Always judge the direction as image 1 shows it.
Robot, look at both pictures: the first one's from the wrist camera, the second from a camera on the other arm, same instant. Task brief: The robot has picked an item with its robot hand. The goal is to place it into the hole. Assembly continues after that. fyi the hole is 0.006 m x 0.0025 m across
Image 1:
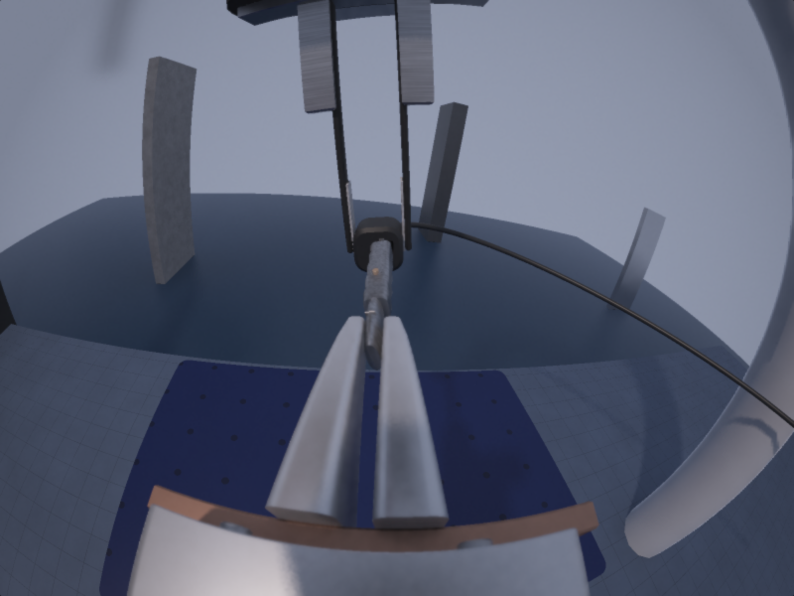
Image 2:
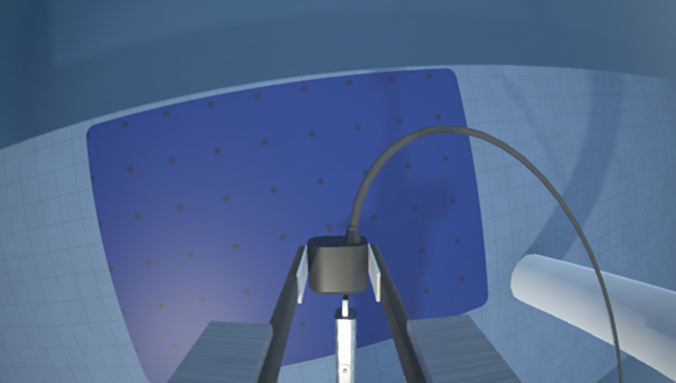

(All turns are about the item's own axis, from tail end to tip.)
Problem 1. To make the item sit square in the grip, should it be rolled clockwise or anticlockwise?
clockwise
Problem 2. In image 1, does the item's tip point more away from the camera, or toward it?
away
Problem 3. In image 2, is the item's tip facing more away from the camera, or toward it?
toward
